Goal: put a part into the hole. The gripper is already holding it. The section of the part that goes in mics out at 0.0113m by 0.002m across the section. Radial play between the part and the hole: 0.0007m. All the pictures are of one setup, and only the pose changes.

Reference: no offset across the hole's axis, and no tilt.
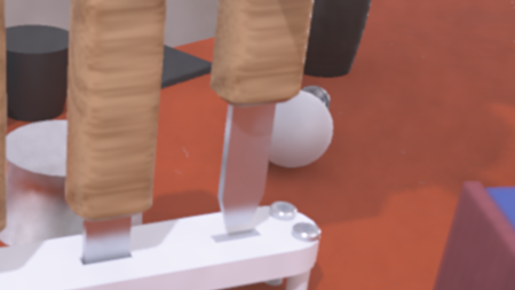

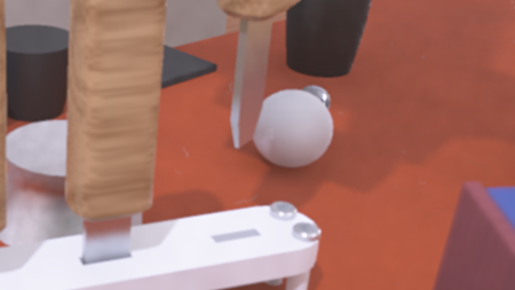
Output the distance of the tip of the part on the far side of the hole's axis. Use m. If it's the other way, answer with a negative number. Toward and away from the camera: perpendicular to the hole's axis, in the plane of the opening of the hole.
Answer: 0.0056
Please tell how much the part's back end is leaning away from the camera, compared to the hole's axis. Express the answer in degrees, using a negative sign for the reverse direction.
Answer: -3
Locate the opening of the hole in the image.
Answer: (235, 235)

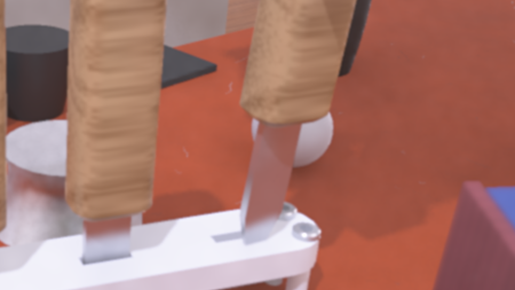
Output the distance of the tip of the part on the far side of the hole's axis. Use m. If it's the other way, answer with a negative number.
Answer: -0.0021
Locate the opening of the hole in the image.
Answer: (235, 235)

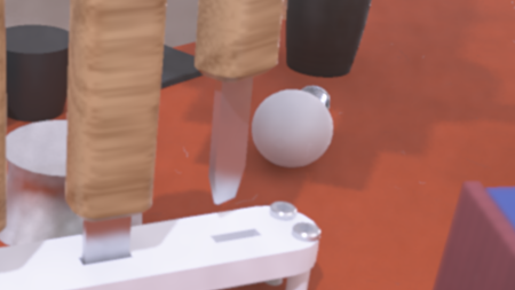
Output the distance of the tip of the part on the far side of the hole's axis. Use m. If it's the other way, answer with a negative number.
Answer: 0.0061
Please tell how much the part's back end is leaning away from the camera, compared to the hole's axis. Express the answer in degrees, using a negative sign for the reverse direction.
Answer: 2
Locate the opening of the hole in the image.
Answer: (235, 235)

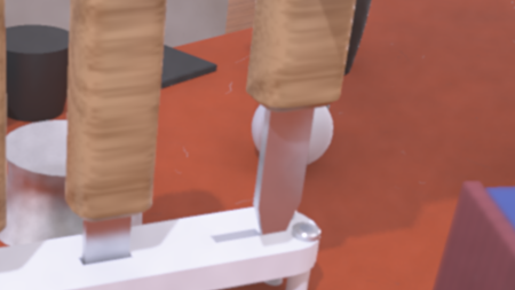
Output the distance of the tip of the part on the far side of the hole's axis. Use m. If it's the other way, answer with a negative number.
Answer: -0.0046
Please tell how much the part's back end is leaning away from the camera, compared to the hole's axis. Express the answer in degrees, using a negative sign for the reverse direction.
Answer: 0
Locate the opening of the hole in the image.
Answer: (235, 235)

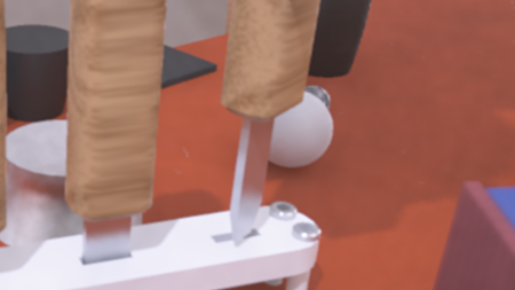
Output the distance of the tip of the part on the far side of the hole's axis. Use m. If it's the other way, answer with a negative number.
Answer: -0.0039
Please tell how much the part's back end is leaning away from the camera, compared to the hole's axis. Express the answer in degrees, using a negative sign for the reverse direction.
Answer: 1
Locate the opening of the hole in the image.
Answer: (235, 235)
